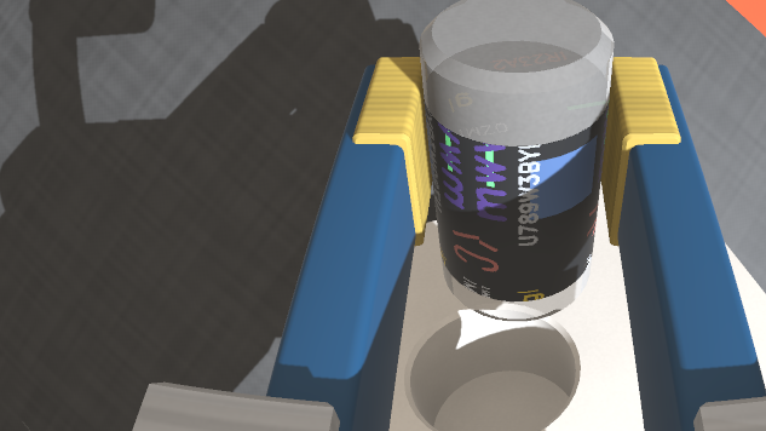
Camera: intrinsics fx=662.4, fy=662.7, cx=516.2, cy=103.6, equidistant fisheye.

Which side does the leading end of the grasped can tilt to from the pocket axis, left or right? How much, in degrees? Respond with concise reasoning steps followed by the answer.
Leading end at (516, 268)
50 mm back along its center line: (516, 51)
If it were straight, that would be at (483, 43)
The difference has a component of 29.9 px right
At about 6.52 px/mm, that's 29.9 / 6.52 = 4.6 mm
Its tail end leans asin(4.6 / 50) = 5° that way, so its leading end points left
=> 5° left

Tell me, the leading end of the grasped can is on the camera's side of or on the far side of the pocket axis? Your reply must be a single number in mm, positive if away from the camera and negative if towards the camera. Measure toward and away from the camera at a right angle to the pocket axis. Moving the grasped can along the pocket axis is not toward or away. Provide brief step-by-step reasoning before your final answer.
Leading end at (516, 268), pocket at (491, 369)
Gap along the axis ≈ 22.2 mm
Pushed straight in, it lands at (526, 336)
Its miss has a component of 26.4 px away from the camera
Scale that way ≈ 3.6 px/mm
Offset = 26.4 / 3.6 = 7.3 mm
=> 7.3

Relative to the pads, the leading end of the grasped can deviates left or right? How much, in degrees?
0°

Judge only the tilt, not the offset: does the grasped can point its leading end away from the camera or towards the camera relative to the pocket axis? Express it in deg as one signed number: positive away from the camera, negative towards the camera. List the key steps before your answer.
Leading end at (516, 268)
50 mm back along its center line: (516, 51)
If it were straight, that would be at (483, 43)
The difference has a component of 11.1 px towards the camera
At about 2.98 px/mm, that's 11.1 / 2.98 = 3.7 mm
Its tail end leans asin(3.7 / 50) = 4° that way, so its leading end points away from the camera
=> 4

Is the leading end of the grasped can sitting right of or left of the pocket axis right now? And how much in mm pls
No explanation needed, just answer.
9.0 mm right
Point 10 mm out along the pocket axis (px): (484, 341)
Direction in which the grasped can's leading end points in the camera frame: [0.00, 0.81, 0.58]
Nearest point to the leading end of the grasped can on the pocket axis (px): (476, 303)
